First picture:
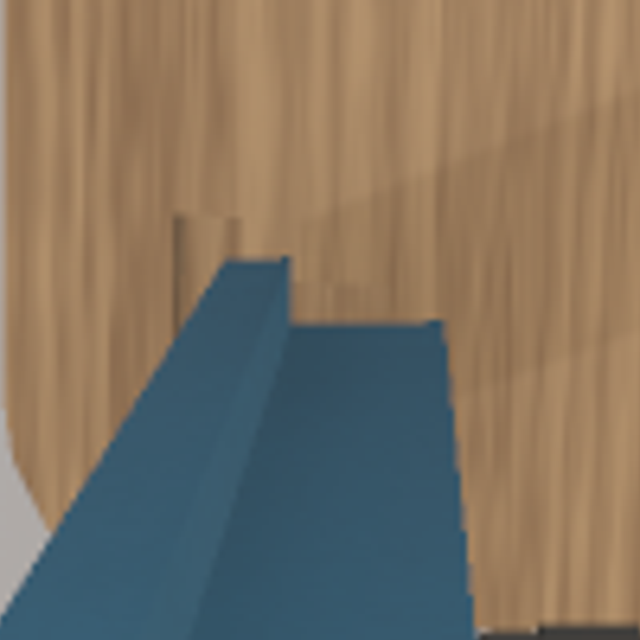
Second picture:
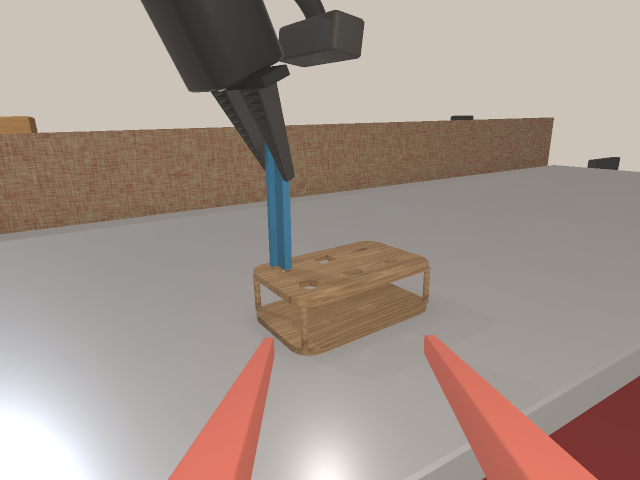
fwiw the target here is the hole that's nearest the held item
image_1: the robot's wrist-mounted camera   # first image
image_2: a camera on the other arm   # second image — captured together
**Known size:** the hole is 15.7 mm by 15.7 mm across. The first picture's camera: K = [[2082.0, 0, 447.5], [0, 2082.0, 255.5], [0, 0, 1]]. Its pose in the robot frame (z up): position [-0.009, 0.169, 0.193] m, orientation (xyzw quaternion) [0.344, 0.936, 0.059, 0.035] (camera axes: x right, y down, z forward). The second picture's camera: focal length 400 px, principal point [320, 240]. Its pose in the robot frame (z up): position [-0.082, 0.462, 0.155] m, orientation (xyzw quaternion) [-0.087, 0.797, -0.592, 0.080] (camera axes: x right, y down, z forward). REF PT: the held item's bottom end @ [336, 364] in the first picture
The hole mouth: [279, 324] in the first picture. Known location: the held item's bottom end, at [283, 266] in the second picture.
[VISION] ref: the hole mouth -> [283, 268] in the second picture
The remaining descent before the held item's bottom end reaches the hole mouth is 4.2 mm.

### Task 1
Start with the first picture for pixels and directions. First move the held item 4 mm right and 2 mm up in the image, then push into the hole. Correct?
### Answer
Not yet. That move goes the wrong way. Swing the held item's back end 3° left, pivoting on its leading end. Roll it 2° clockwise, as seen from its back end. Move the held item 4 mm left and 2 mm up in the image. Then slide it straight in.
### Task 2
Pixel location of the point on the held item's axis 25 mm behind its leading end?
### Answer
[321, 443]
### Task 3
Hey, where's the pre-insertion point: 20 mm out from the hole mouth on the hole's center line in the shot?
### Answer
[245, 376]
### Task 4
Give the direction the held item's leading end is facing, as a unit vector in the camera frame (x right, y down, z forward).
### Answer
[-0.02, -0.14, 0.99]
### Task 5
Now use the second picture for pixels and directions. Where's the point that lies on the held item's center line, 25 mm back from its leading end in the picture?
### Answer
[282, 235]
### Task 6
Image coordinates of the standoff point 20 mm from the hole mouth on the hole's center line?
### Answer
[281, 245]
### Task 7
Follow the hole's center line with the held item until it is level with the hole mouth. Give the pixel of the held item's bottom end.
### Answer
[283, 271]
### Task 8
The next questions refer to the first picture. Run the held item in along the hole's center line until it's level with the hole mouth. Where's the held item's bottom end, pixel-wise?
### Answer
[340, 353]
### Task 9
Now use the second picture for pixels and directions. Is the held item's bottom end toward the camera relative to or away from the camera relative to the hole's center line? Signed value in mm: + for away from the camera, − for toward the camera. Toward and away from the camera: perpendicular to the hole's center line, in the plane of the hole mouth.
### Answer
-5
